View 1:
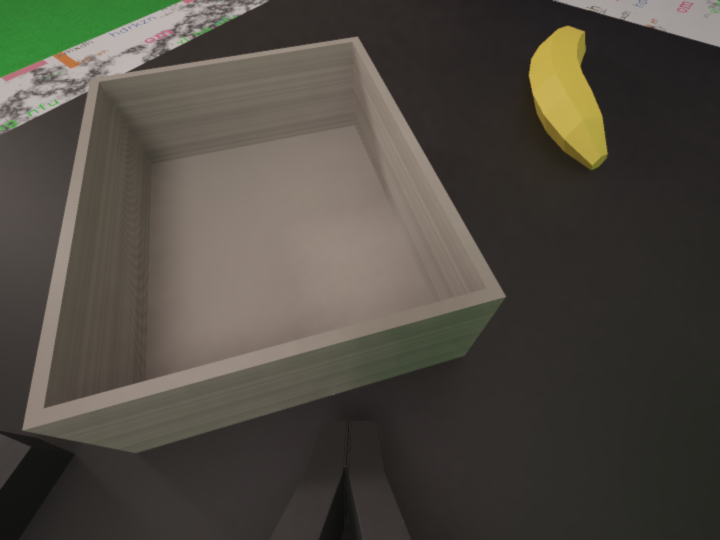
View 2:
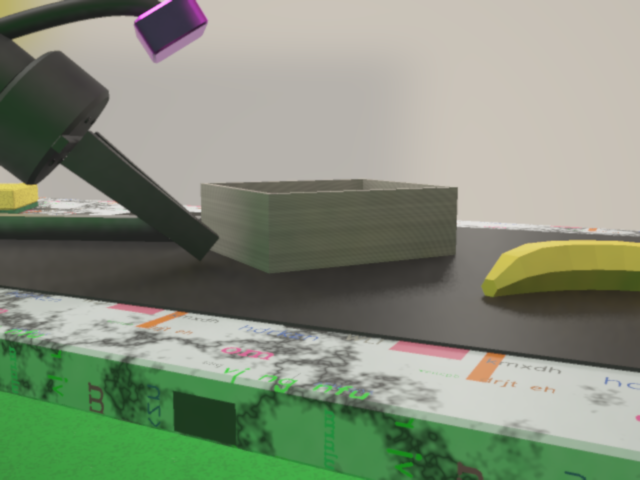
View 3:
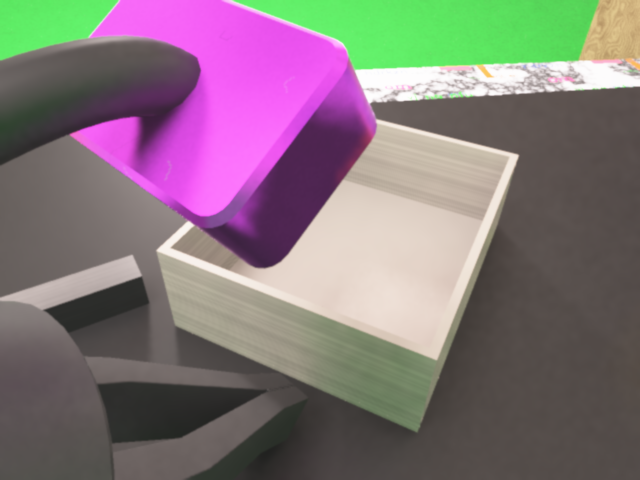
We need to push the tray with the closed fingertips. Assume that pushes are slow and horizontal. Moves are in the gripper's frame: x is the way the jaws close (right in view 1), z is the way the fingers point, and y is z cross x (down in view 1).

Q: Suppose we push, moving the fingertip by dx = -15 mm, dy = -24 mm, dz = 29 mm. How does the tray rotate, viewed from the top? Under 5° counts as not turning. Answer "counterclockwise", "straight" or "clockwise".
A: straight

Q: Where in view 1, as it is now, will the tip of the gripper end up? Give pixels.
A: [313, 338]

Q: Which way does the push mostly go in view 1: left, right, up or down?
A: up

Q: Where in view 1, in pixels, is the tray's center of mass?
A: [270, 220]

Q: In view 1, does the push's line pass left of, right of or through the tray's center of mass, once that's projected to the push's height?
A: Through it

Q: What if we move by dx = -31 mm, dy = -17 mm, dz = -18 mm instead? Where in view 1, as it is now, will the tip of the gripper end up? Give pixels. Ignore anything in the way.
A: [230, 446]
